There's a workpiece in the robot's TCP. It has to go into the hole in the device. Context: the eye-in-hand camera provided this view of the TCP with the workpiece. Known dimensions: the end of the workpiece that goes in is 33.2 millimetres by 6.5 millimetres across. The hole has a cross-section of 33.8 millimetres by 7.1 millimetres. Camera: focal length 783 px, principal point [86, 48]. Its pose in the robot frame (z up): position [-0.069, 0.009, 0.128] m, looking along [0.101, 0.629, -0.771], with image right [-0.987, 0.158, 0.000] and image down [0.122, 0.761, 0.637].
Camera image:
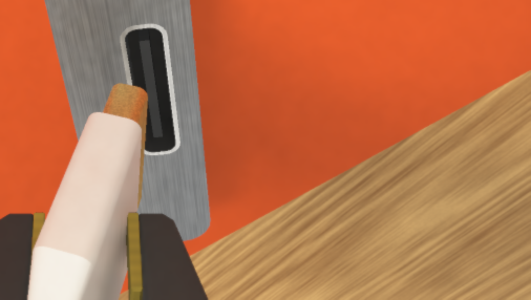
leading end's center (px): [128, 145]
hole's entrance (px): [151, 94]
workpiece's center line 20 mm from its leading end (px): [96, 233]
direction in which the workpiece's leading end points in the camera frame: [0.30, -0.65, 0.69]
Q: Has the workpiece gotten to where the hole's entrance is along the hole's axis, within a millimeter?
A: no
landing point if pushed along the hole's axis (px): [125, 97]
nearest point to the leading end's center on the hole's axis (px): [156, 142]
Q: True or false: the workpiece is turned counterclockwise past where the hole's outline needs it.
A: False
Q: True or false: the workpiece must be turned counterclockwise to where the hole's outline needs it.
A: True
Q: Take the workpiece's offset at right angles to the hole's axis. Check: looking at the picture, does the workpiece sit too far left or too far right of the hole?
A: Too far left
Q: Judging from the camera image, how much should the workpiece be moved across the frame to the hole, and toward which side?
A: 5 mm toward the right
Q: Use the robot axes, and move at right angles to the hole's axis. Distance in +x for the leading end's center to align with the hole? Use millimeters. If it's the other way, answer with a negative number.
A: -5
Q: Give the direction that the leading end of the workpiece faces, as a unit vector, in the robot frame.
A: [-0.31, -0.02, -0.95]
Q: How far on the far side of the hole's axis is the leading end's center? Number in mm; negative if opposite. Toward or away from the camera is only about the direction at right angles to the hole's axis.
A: 0
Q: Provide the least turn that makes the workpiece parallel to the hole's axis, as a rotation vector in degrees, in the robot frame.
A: [1, -18, 0]
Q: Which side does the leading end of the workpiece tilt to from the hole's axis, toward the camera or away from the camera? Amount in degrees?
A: 2° toward
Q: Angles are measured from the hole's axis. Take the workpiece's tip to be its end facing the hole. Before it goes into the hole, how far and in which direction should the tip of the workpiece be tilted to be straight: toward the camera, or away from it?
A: 2° away from the camera
